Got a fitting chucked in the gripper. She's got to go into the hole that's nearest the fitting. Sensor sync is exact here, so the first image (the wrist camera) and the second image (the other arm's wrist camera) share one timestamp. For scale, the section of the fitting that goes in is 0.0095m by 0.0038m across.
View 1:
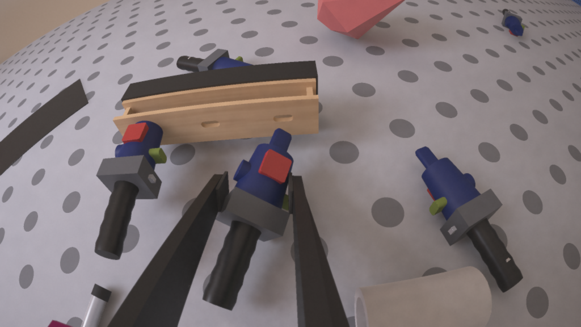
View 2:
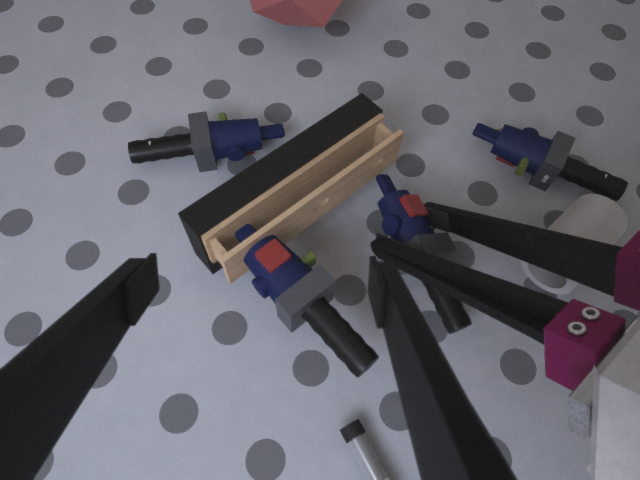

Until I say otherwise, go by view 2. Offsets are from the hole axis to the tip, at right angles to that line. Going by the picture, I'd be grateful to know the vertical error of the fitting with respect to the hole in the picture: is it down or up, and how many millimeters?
Down, 2.8 mm
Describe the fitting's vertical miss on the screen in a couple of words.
Too far down
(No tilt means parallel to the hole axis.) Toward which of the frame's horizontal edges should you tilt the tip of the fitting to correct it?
Toward the bottom edge
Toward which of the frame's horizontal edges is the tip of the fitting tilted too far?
Toward the top edge
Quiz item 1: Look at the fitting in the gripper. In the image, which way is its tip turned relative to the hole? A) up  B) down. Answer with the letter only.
A
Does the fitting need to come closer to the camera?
Yes.
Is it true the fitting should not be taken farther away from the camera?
Yes
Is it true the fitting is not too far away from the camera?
No
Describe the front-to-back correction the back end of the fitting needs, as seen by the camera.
Leaning away from the camera
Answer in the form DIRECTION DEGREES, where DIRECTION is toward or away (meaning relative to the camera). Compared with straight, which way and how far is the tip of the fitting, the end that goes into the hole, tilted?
away 5.4
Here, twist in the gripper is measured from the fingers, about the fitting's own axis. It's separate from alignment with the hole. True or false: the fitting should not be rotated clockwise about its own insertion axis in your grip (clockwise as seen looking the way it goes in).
True
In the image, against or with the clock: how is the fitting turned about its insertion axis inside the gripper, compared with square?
with the clock
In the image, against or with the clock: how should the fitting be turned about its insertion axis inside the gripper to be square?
against the clock
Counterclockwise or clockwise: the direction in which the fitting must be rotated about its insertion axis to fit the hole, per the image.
counterclockwise
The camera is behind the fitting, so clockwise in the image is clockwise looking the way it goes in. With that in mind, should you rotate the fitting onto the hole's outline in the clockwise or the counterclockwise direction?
Rotate it in the counterclockwise direction.
